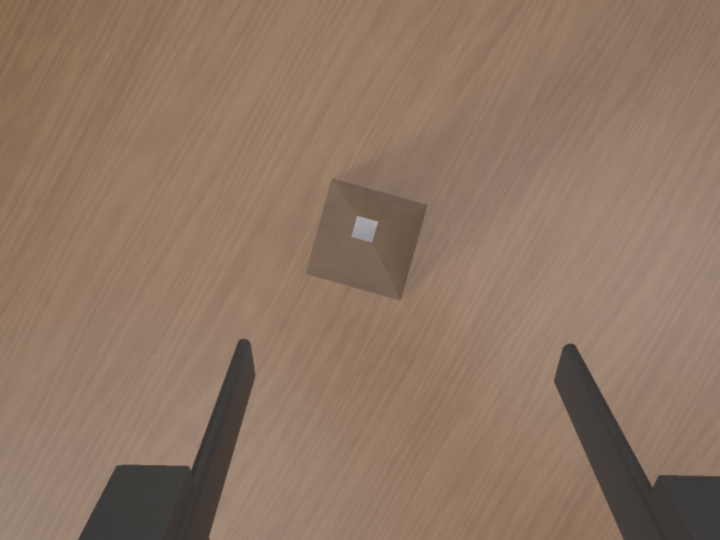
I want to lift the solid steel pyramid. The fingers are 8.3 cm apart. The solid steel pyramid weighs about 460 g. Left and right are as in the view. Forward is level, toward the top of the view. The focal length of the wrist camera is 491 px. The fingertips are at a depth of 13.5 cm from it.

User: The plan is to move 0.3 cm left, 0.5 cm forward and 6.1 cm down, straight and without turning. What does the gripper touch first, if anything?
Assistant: Nothing

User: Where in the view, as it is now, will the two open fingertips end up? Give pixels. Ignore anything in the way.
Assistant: [281, 314] and [490, 316]
